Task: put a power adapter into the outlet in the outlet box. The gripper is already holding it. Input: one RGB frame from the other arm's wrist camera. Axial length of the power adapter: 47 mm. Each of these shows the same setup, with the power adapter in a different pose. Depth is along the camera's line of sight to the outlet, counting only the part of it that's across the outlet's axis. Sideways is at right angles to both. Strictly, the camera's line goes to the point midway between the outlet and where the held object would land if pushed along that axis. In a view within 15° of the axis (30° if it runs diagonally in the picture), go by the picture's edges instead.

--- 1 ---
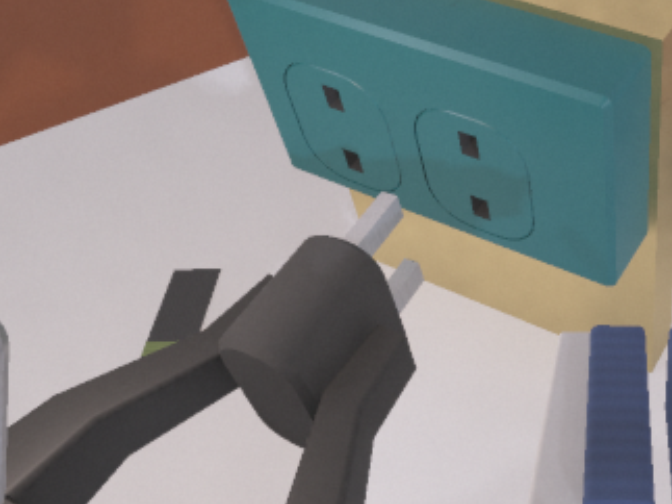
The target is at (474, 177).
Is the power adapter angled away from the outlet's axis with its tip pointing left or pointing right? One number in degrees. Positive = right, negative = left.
-2.2
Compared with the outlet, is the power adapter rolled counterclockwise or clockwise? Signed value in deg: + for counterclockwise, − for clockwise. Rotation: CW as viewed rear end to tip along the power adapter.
2.4
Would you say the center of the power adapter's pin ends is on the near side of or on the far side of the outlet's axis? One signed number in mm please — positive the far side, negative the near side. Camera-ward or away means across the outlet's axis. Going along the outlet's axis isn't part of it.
-5
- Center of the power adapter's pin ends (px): (405, 236)
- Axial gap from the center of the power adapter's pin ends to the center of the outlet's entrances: 28 mm

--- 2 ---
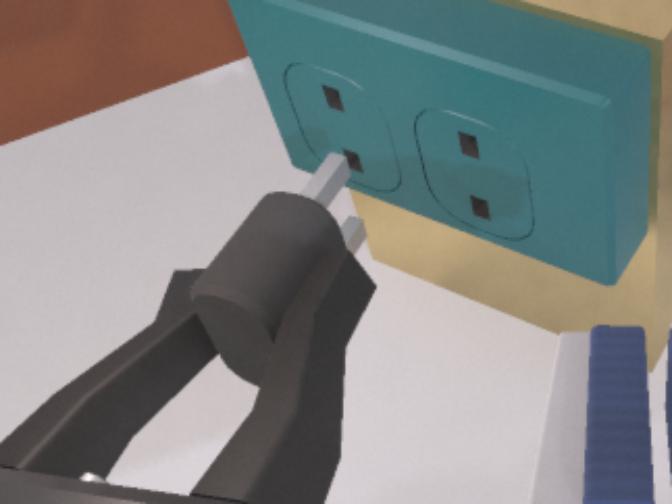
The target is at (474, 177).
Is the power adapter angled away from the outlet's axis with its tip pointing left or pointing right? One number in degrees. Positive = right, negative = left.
-6.7
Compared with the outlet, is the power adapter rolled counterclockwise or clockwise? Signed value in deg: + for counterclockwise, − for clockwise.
-2.3
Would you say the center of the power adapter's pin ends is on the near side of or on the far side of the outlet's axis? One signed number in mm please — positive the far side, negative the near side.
15
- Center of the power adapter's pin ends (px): (350, 194)
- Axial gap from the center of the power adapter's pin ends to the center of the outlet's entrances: 18 mm

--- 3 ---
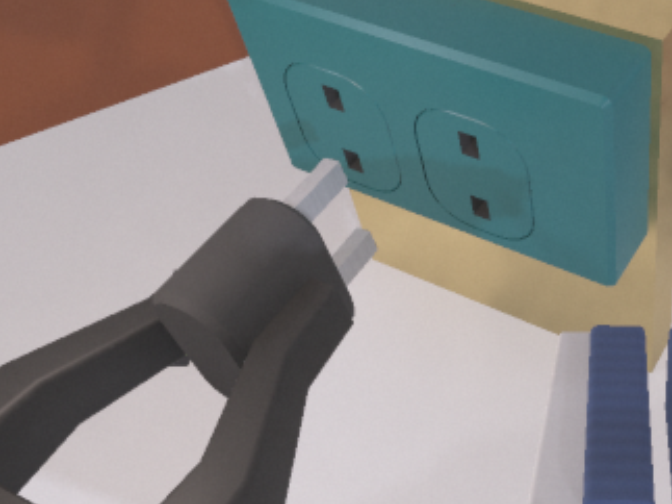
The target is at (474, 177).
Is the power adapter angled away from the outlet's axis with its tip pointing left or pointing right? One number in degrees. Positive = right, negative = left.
-0.7
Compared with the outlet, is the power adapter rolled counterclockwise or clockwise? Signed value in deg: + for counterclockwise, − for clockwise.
6.4
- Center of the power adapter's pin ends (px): (353, 204)
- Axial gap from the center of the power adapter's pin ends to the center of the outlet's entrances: 26 mm

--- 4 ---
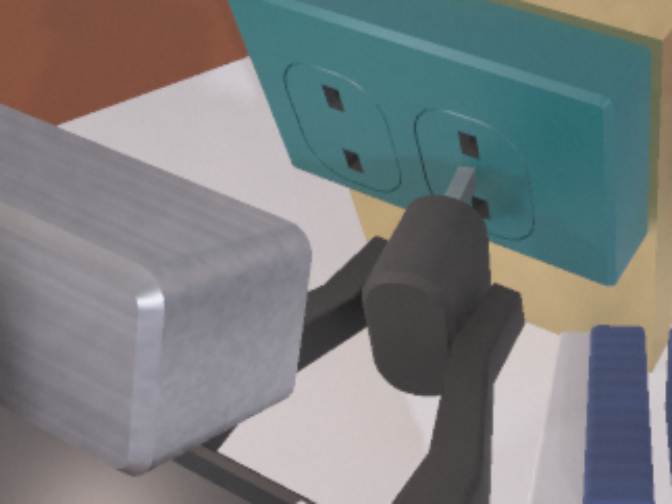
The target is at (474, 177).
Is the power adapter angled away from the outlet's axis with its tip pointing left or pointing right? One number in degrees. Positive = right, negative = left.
-8.8
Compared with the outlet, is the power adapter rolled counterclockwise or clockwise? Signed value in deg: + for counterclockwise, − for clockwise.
0.0
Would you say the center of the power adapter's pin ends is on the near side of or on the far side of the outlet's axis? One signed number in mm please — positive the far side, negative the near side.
9
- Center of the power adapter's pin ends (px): (471, 211)
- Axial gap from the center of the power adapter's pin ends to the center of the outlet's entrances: 3 mm

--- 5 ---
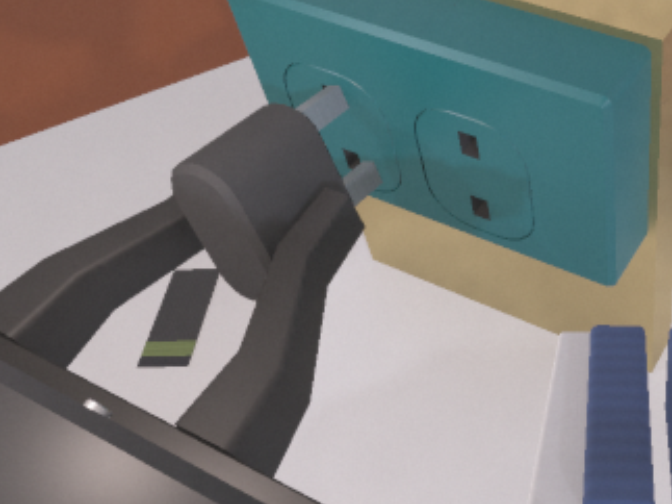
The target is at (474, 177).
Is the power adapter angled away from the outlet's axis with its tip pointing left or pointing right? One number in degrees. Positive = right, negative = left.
4.7
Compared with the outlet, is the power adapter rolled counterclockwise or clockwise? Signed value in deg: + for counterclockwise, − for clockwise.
19.4
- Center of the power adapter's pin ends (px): (357, 134)
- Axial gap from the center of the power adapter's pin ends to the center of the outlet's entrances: 2 mm

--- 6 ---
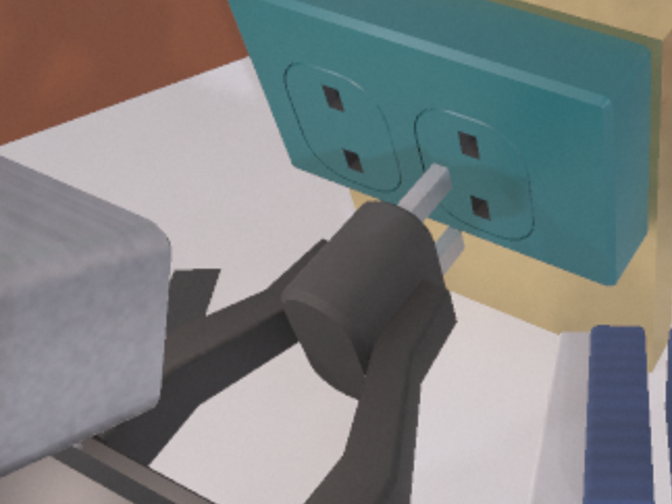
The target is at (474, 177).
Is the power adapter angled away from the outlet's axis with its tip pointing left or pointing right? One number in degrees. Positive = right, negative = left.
0.0
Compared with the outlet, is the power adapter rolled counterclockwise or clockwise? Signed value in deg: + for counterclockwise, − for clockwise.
0.0
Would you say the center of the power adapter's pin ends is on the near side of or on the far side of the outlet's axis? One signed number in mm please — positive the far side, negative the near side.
0
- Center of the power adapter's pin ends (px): (451, 206)
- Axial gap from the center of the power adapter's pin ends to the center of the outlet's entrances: 11 mm

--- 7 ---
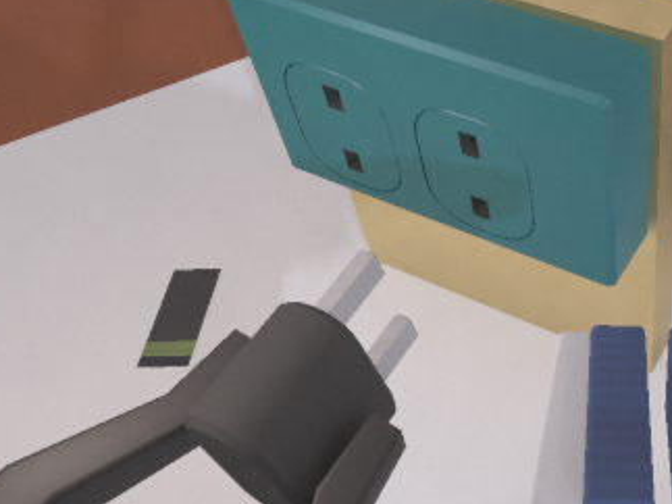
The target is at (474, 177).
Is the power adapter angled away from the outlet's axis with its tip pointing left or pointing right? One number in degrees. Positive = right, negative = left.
-1.7
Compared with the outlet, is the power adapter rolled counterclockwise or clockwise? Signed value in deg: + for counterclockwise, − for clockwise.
8.1
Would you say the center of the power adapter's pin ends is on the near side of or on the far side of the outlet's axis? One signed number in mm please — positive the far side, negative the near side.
-6
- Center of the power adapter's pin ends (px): (391, 293)
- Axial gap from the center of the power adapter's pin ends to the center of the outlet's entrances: 41 mm

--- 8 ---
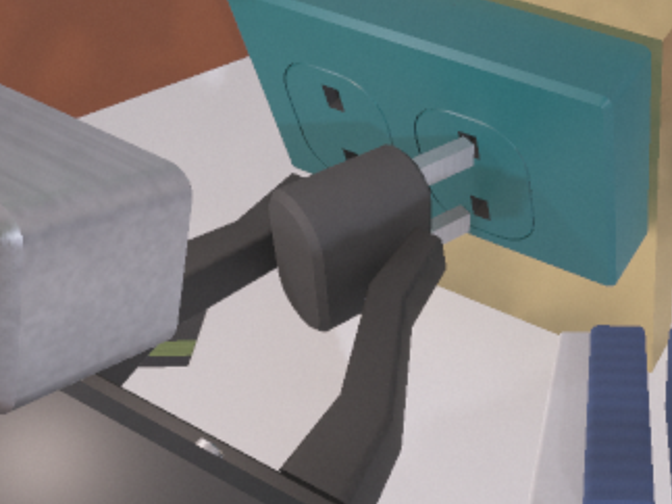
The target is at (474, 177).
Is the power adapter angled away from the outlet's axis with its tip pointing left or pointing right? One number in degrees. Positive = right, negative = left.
21.7
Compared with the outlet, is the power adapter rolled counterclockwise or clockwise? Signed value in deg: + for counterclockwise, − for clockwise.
-4.8
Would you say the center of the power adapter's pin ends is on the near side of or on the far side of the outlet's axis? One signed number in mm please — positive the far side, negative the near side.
0
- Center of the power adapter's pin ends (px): (468, 184)
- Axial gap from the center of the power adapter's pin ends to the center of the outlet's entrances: 3 mm
